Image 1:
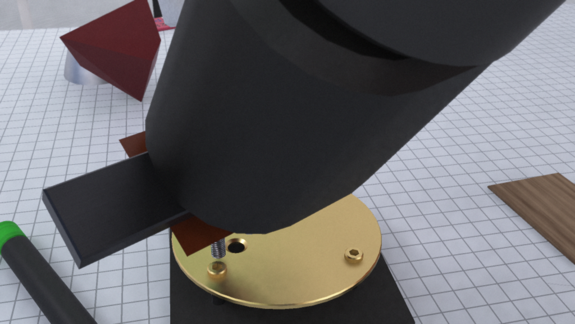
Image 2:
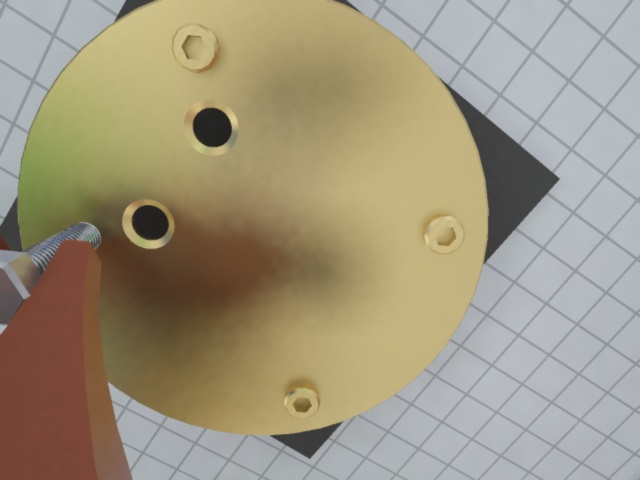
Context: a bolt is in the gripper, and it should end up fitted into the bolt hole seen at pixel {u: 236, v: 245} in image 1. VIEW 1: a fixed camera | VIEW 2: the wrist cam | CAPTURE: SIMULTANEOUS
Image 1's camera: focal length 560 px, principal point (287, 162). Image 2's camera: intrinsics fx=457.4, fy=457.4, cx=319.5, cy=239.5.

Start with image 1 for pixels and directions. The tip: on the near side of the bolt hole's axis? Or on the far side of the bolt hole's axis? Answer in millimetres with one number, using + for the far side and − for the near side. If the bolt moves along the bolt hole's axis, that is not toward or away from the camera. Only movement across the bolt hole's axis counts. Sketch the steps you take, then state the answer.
Image 1: tip at (218, 254), bolt hole at (236, 245)
Image 2: tip at (85, 236), bolt hole at (148, 224)
Let g be the gap along the axis, d the offset away from image 1's camera, and s the offset to the right in image 1
s ≈ -6.2 mm
In image 1 it looks -2.7 mm out along the axis: 0.77 g + 0.64 d + 0.01 s = -2.7
In image 2 it looks 8.3 mm out along the axis: 0.42 g - 0.89 d - 0.2 s = 8.3
Solving: g = 2.3 mm, d = -6.9 mm
Answer: -6.9
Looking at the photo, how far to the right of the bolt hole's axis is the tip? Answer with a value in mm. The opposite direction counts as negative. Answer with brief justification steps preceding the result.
Tip at (218, 254), bolt hole at (236, 245)
Gap along the axis ≈ 2.3 mm
Pushed straight in, it lands at (219, 259)
Its miss has a component of 17.8 px left
Scale that way ≈ 2.89 px/mm
Offset = 17.8 / 2.89 = 6.2 mm
Answer: -6.2
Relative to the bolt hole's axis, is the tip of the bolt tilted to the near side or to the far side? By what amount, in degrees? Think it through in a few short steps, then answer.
Tip at (218, 254)
10 mm back along its center line: (217, 231)
If it were straight, that would be at (217, 231)
The difference has a component of 0.1 px to the far side
At about 1.88 px/mm, that's 0.1 / 1.88 = 0.1 mm
Its back end leans asin(0.1 / 10) = 1° that way, so its tip points to the near side
Answer: near side, 1°
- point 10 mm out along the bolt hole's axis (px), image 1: (235, 222)
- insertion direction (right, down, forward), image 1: [-0.02, 0.85, 0.52]
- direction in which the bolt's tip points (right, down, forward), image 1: [-0.01, 0.86, 0.52]
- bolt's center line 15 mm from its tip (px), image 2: (29, 270)
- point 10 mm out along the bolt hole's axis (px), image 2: (124, 243)
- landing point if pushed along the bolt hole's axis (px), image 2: (92, 232)
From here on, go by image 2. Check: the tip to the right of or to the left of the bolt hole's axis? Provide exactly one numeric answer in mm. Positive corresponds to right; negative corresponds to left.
-9.1
